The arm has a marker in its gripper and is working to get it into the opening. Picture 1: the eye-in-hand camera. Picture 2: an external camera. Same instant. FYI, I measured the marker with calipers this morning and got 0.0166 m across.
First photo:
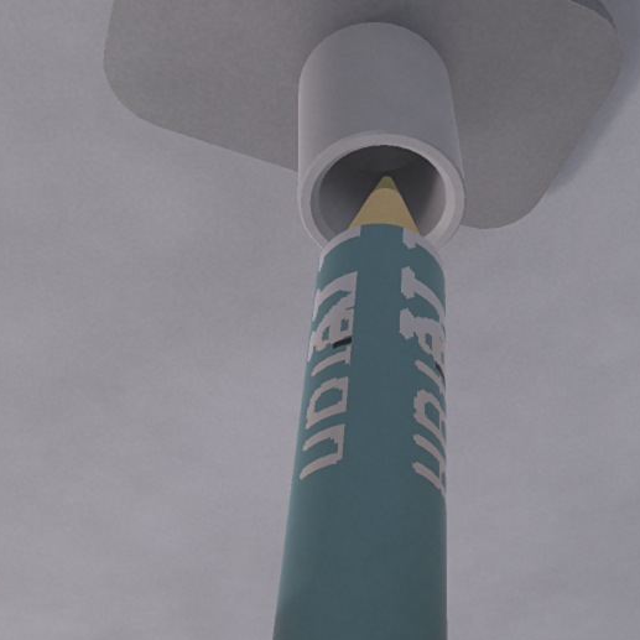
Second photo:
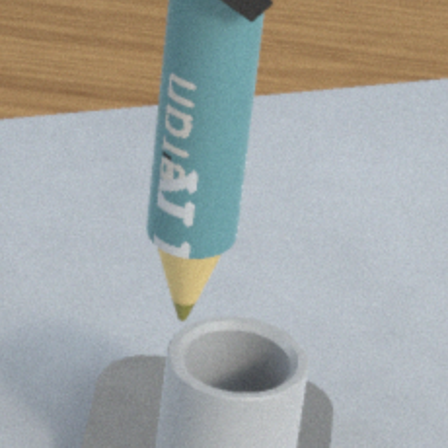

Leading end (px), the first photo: (386, 181)
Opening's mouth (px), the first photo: (383, 205)
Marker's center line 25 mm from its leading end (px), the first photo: (380, 297)
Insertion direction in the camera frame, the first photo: [-0.08, -0.80, 0.59]
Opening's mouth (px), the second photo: (238, 356)
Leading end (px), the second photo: (182, 318)
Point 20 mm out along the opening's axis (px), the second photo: (249, 267)
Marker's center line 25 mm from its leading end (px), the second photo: (193, 211)
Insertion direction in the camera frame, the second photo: [-0.13, 0.88, 0.46]
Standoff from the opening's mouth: 9.9 mm
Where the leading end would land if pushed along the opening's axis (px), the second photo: (176, 361)
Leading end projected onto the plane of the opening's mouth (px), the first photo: (383, 139)
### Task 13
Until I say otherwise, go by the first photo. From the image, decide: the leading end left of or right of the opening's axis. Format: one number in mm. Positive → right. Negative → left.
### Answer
0.8
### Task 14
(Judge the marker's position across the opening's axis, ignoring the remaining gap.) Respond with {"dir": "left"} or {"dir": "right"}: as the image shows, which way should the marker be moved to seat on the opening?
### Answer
{"dir": "left"}
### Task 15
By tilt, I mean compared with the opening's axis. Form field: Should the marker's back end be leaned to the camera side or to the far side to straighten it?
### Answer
The back end should be leaned 2.6° to the far side.
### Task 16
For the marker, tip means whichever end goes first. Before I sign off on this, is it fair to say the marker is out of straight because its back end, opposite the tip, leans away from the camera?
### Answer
No
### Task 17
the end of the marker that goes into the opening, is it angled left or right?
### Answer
right
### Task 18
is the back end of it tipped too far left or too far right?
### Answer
left
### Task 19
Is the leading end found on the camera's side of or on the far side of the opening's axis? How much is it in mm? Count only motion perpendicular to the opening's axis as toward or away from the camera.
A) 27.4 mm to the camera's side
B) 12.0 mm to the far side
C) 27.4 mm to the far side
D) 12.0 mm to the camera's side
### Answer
D
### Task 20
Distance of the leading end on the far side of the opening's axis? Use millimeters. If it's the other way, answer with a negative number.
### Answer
-12.0
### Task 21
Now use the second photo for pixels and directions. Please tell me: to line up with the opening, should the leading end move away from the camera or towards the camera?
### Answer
Away
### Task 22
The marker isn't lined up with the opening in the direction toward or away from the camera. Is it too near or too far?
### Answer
Too near
